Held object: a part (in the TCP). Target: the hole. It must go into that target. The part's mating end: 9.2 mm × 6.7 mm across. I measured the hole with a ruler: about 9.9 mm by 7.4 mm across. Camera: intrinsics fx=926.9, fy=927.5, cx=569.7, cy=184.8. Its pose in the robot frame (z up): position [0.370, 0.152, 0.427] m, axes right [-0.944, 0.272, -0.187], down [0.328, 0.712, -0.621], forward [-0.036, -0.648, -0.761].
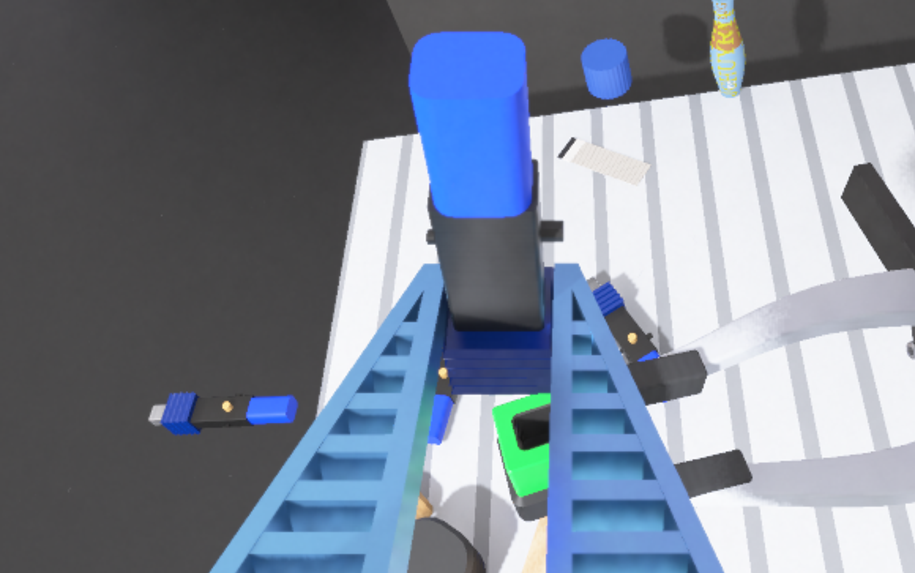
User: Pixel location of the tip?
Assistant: [509, 378]
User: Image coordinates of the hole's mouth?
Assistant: [540, 425]
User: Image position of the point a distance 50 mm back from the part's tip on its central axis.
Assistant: [488, 220]
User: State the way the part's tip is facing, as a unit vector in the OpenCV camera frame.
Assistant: [0.01, 0.60, 0.80]
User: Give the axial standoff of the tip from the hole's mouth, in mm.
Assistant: 20 mm
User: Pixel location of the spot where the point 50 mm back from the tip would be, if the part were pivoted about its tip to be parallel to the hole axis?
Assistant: [447, 207]
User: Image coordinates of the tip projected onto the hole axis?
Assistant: [523, 377]
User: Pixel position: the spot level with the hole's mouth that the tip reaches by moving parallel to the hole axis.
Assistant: [527, 426]
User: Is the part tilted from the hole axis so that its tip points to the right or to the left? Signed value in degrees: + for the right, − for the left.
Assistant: -5
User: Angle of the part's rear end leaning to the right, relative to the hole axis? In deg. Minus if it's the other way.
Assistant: 5
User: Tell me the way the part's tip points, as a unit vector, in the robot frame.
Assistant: [0.16, -0.09, -0.98]
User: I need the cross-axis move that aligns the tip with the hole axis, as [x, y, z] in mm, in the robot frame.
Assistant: [-2.5, 0.6, -0.2]
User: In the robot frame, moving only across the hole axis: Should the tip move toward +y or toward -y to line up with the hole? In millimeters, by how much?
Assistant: +y, 1 mm
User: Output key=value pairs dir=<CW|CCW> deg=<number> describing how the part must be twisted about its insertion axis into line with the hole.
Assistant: dir=CCW deg=16
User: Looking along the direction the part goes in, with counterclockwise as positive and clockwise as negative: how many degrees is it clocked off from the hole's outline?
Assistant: -16°
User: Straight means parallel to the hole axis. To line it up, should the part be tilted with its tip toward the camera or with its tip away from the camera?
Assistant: Tilt it 5° with its tip toward the camera.
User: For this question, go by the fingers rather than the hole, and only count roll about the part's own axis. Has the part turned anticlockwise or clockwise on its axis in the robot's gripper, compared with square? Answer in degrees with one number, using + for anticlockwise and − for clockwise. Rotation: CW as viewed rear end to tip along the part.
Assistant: 0
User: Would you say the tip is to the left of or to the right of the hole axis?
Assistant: left
